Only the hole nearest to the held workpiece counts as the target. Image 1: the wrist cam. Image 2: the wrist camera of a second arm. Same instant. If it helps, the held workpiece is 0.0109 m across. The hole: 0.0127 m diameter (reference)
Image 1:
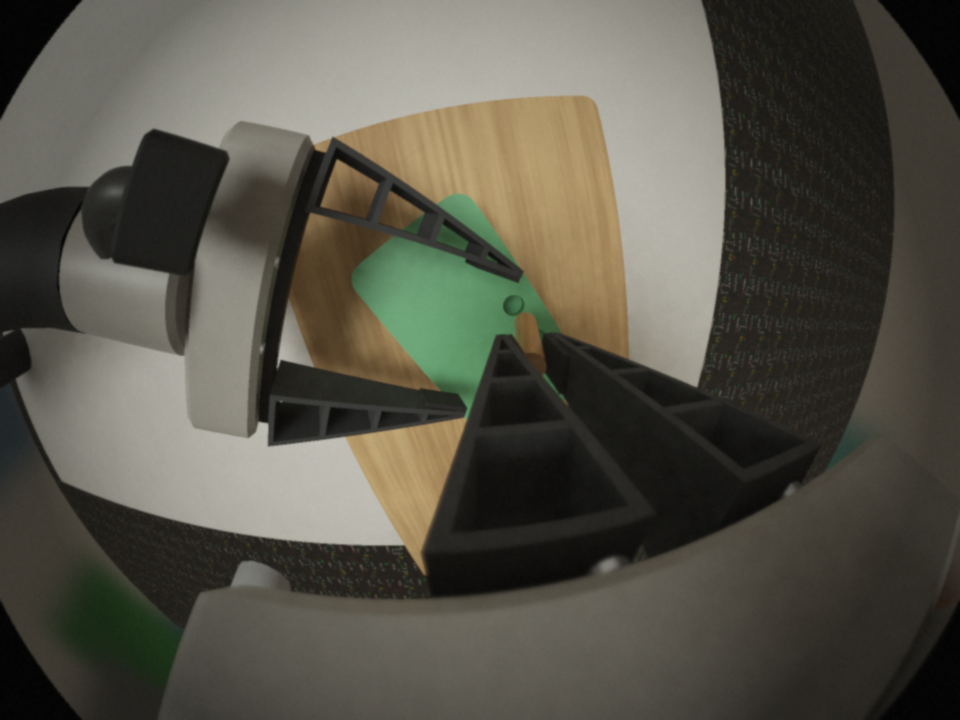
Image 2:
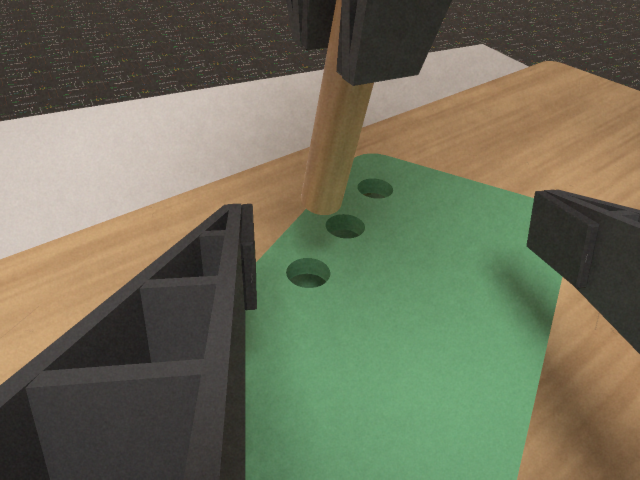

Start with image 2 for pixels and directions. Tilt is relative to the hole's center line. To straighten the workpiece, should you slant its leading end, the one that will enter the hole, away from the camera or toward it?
toward

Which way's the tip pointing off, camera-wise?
Away from the camera.

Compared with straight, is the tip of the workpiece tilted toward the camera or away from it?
The tip is tilted 10° away from the camera.

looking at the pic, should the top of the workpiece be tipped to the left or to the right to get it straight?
left

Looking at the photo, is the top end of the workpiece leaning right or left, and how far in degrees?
Right, 6°

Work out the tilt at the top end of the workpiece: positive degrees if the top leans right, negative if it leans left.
+6°

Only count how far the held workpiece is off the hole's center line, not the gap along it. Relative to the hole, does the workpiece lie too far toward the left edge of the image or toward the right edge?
It lies too far toward the right edge.

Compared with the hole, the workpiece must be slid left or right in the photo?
Left

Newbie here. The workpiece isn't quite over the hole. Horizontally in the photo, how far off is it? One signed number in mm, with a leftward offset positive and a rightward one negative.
-2.5 mm

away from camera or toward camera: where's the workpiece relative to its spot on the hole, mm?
away from camera, 2.4 mm

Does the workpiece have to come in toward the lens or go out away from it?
in

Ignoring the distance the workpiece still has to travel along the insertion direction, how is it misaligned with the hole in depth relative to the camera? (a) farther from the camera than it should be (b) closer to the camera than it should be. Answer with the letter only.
a
